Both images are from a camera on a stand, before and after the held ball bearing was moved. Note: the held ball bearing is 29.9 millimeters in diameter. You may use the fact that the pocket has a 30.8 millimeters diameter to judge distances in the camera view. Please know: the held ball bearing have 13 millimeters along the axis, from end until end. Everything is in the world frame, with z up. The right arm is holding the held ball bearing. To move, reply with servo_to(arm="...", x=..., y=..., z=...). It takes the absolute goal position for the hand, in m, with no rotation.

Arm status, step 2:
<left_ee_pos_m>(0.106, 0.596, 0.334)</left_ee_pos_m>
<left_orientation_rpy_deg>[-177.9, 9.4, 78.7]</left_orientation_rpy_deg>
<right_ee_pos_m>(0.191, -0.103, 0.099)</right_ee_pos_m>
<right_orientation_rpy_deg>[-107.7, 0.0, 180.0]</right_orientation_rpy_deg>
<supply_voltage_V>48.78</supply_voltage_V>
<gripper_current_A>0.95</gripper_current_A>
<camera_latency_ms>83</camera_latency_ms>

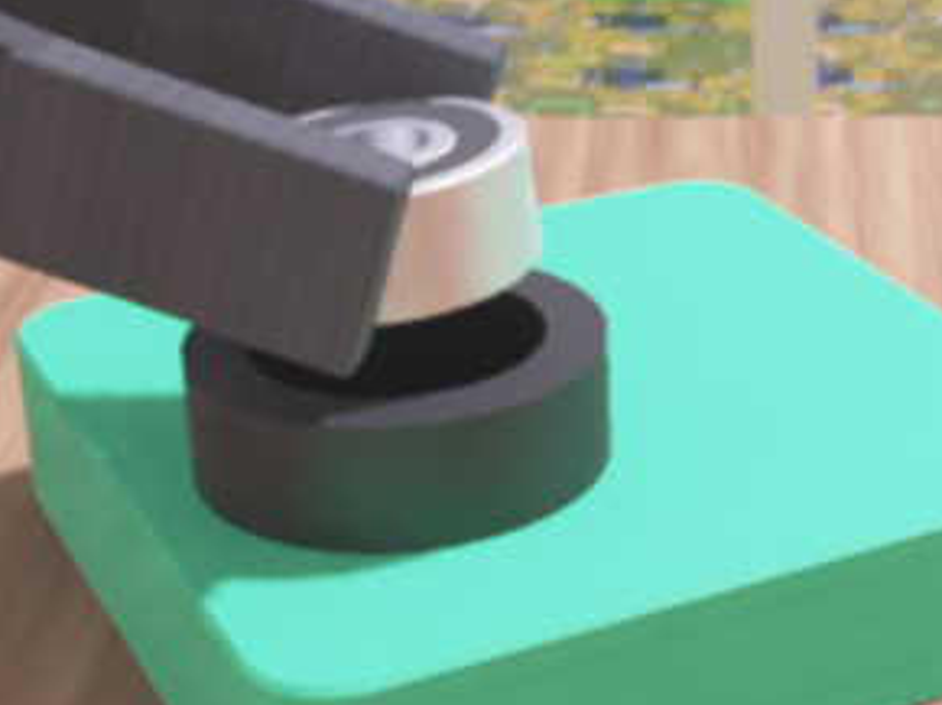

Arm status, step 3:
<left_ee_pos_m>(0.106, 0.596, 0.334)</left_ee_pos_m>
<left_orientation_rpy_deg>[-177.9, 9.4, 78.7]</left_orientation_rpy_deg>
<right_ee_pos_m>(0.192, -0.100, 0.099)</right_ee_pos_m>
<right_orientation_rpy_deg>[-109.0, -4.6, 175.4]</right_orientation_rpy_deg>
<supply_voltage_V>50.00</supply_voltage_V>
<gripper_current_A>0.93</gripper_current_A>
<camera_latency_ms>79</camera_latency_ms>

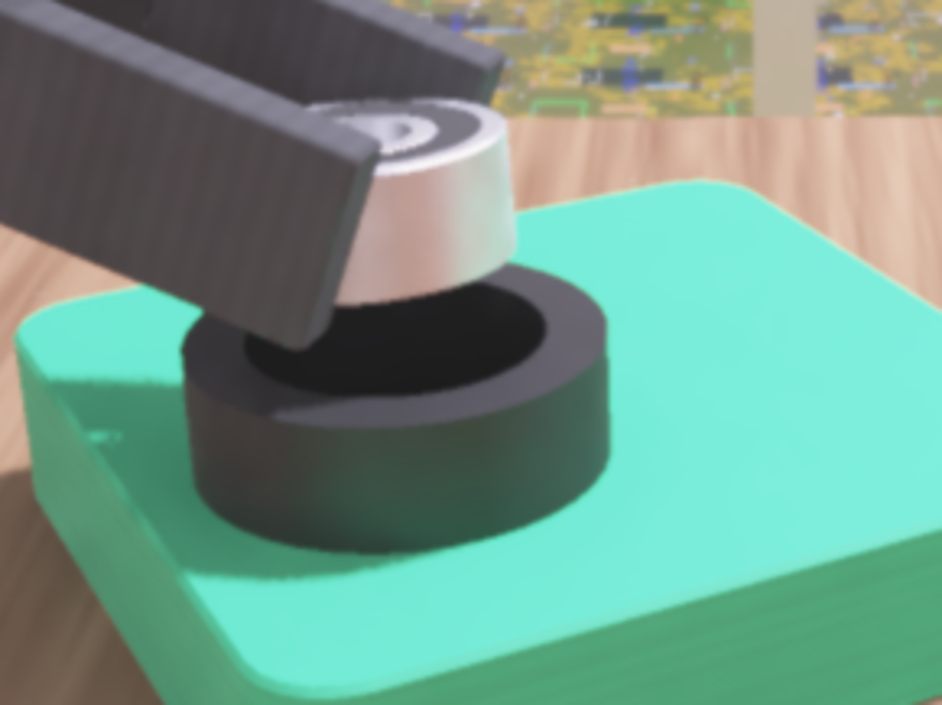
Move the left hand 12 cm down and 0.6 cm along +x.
servo_to(arm="left", x=0.112, y=0.596, z=0.214)
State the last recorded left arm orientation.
[-177.9, 9.4, 78.7]
